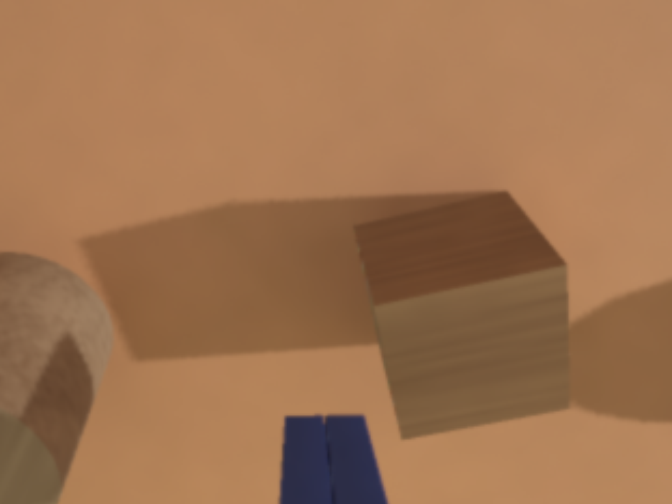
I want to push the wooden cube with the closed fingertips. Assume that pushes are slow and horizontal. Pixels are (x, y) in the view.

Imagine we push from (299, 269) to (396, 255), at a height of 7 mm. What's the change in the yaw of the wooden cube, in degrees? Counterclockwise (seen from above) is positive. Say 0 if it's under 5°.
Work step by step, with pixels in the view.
In the view, it goes mostly right.
The center of mass is at (455, 312). Projected to the push's height, it's at (443, 285).
The push's line passes above the center of mass.
Pushing right, above the center of mass, turns it clockwise.
Answer: -22
